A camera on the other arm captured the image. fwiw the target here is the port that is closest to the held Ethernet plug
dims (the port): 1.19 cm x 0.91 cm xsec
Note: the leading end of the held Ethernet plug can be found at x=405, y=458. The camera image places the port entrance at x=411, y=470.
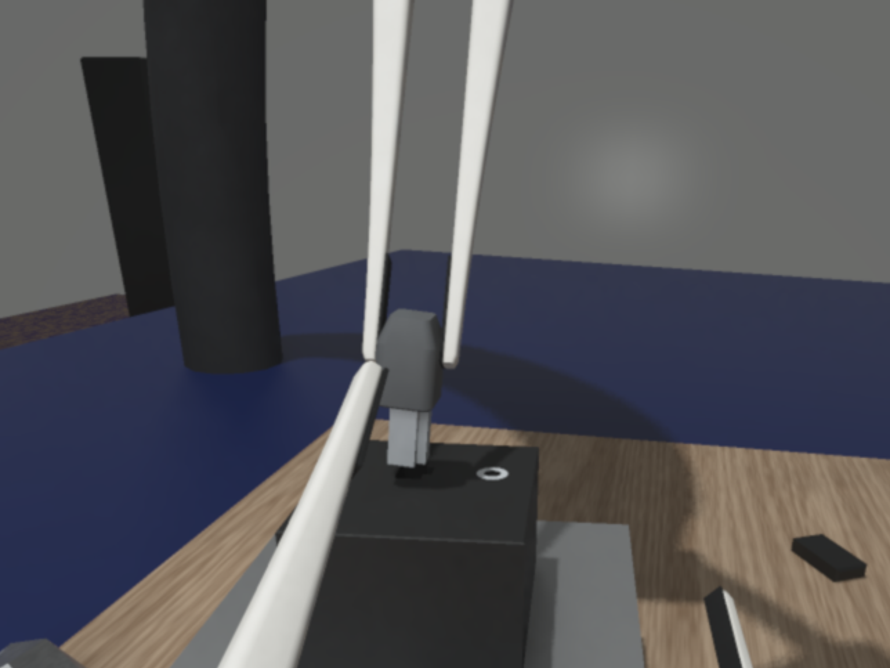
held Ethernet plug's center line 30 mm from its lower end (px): x=412, y=339
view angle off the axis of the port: 68°
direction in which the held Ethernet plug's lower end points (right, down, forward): [-0.12, 0.91, 0.40]
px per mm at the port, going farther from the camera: 1.4
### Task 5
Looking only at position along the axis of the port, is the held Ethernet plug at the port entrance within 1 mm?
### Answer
no
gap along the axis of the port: 5.0 mm
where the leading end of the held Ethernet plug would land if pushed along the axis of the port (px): x=406, y=477
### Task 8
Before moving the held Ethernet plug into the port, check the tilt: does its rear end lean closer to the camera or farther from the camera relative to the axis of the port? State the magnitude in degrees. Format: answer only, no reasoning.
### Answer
farther, 1°
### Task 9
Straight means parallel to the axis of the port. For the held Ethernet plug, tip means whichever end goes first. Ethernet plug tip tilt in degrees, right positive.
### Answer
-6
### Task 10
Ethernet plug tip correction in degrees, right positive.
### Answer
6
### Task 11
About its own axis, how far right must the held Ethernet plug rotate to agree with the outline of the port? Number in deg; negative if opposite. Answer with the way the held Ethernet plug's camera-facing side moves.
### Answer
0
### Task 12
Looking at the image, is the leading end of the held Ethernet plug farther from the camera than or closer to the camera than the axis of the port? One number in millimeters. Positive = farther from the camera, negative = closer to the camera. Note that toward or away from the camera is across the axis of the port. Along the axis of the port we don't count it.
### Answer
-4.8
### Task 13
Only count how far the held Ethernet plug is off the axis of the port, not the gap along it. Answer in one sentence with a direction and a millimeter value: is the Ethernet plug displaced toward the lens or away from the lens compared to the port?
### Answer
It is displaced 4.8 mm toward the lens.
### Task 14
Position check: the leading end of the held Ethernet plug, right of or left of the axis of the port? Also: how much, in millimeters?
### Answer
left, 1.5 mm
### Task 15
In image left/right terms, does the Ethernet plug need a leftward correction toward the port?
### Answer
No
